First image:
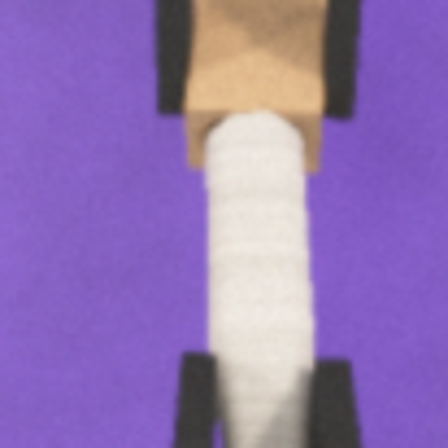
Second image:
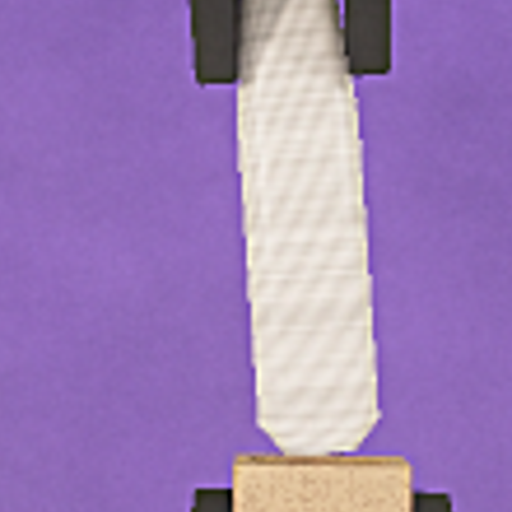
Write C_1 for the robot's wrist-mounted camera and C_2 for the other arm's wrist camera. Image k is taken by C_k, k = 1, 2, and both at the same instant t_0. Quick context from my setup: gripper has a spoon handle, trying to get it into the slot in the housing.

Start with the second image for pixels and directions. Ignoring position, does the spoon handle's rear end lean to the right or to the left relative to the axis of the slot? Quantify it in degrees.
left, 5°
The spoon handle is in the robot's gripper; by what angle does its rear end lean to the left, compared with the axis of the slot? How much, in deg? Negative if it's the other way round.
+5
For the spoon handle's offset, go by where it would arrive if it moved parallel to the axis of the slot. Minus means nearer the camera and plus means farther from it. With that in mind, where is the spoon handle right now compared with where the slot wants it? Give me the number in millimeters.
-7.8 mm
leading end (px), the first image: x=253, y=123
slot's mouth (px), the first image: x=253, y=142
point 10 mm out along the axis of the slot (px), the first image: x=250, y=187
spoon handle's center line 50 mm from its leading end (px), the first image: x=262, y=377
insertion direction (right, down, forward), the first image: [0.13, -0.83, 0.54]
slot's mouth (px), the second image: x=320, y=460
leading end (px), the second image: x=320, y=451
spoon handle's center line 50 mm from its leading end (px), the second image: x=294, y=82
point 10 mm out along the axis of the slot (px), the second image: x=320, y=389
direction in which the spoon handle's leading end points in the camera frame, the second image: [0.08, 1.00, 0.04]
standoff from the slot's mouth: 2.0 mm
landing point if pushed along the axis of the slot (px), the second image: x=320, y=465
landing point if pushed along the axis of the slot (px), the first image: x=253, y=114
